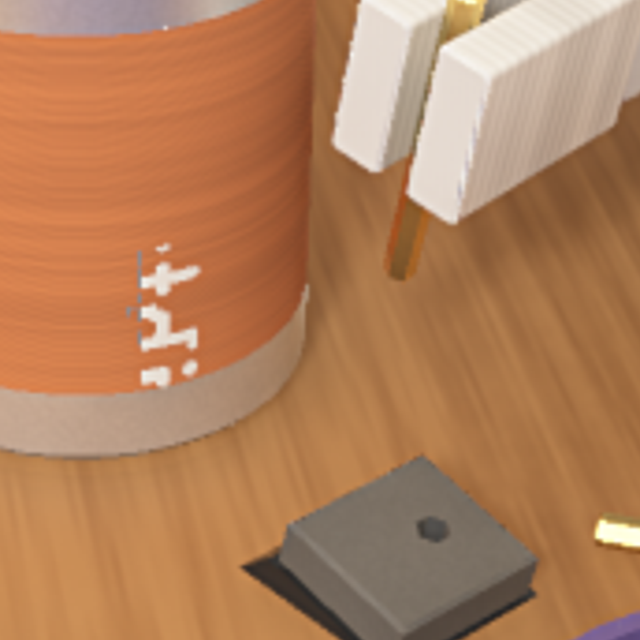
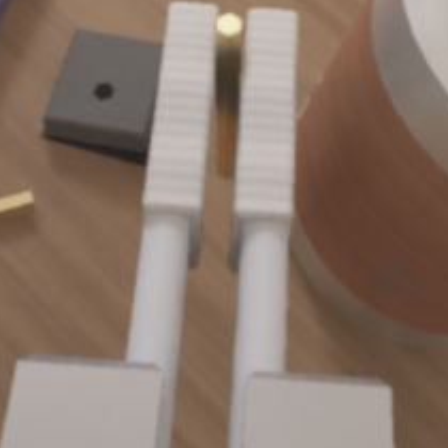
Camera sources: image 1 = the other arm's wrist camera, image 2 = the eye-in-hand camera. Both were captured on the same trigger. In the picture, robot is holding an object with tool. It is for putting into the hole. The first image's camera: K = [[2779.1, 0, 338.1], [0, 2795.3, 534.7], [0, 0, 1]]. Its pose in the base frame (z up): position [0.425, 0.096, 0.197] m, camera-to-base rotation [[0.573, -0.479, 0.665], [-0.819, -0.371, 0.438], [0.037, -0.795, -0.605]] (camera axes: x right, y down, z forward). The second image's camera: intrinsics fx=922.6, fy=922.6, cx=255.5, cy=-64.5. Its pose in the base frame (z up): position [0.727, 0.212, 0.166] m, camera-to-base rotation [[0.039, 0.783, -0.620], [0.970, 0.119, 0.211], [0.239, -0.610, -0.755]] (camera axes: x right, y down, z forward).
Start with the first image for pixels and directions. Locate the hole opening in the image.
[433, 529]
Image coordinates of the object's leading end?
[398, 271]
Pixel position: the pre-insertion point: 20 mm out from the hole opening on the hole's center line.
[469, 400]
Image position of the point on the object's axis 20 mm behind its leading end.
[431, 140]
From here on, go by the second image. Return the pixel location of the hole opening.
[103, 91]
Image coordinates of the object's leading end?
[227, 170]
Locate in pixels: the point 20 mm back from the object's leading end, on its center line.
[227, 106]
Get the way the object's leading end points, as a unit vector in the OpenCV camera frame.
[-0.03, 0.67, 0.74]
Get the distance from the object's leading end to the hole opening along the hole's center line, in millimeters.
11
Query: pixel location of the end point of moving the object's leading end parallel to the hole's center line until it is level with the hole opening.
[225, 197]
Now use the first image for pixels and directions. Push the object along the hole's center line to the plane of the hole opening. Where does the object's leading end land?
[382, 338]
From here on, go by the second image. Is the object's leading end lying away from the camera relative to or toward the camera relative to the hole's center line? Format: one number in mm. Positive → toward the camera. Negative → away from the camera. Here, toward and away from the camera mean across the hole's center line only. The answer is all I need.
24
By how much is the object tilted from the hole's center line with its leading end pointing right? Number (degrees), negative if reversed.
1
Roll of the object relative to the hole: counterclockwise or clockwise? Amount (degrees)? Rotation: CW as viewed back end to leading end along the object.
Unclear from this view: somewhere between 3° counterclockwise and 31° counterclockwise. I'd look again from closer, or from another side.
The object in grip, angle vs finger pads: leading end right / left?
Right
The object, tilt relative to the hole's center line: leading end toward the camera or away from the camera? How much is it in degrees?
1° toward
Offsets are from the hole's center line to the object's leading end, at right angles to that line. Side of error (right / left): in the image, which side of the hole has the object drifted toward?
Right
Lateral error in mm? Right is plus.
21 mm
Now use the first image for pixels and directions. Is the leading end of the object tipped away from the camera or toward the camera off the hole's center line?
Away
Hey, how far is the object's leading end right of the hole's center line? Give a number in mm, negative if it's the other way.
-11
